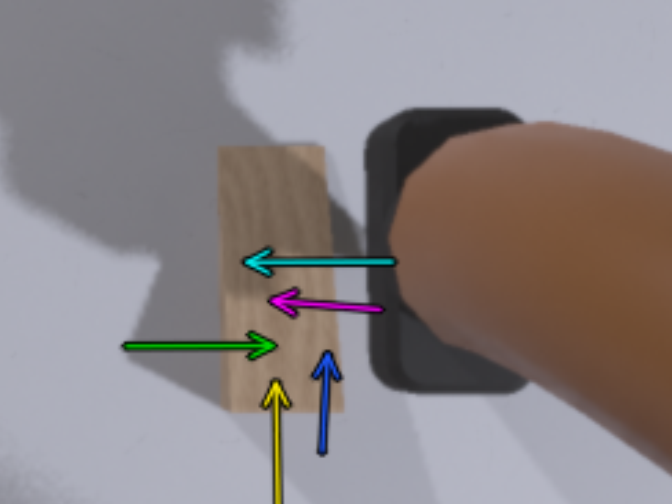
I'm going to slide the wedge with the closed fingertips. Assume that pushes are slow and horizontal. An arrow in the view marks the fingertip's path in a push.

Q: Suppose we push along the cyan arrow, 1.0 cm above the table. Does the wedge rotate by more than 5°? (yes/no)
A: yes
